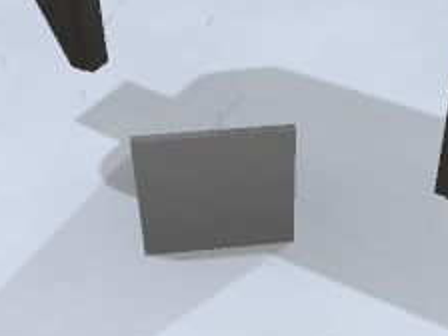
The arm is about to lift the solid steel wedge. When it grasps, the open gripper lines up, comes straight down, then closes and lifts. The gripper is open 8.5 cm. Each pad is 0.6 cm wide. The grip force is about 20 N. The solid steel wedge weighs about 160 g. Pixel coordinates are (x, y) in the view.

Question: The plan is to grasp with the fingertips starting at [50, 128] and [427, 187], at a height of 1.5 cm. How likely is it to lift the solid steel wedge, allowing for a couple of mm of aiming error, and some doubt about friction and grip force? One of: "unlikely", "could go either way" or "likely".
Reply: could go either way
